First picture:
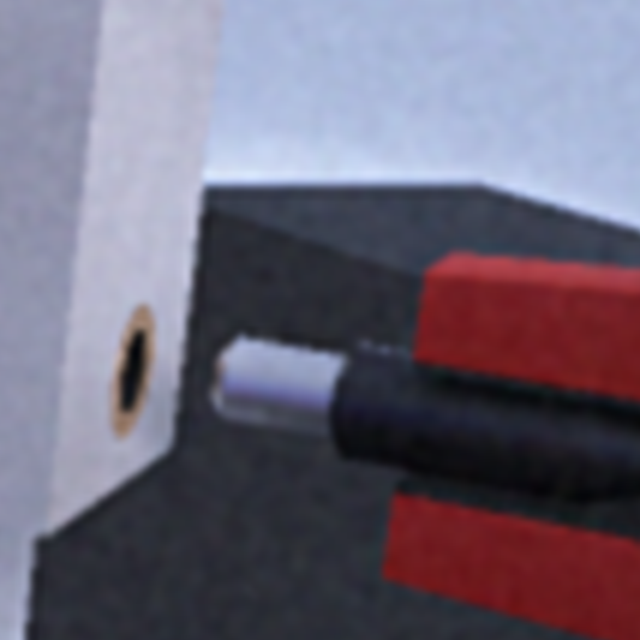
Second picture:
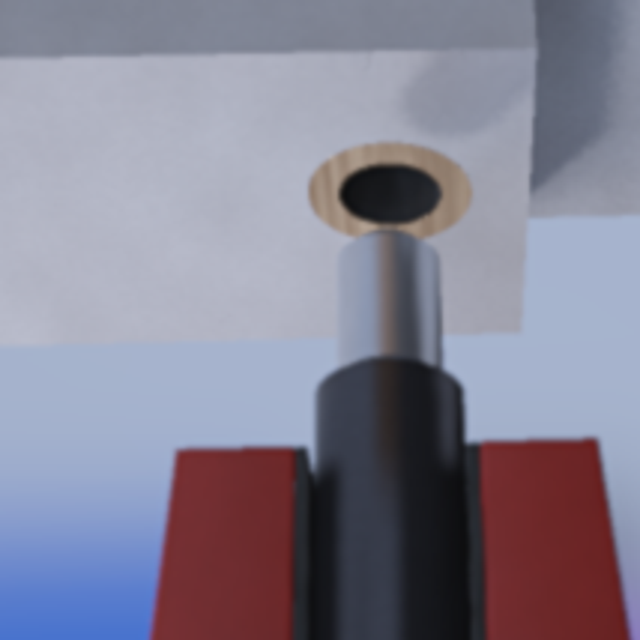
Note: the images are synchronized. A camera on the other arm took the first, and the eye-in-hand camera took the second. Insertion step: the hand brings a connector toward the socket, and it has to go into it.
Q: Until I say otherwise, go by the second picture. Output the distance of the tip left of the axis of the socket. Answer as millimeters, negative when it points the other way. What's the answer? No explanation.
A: 0.2

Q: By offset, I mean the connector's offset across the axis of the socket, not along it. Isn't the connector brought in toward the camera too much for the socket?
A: Yes
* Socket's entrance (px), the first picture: (133, 371)
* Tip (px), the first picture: (222, 377)
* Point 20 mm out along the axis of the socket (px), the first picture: (318, 405)
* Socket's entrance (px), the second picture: (390, 194)
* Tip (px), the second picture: (388, 250)
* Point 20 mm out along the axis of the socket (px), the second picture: (392, 393)
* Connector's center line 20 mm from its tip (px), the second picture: (391, 463)
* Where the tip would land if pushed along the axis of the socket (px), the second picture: (387, 166)
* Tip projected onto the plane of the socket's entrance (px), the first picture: (144, 363)

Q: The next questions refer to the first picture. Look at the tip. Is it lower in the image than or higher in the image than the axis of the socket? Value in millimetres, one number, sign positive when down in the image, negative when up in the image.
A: -1.0

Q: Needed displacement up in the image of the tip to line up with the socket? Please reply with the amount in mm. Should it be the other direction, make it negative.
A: -1.0
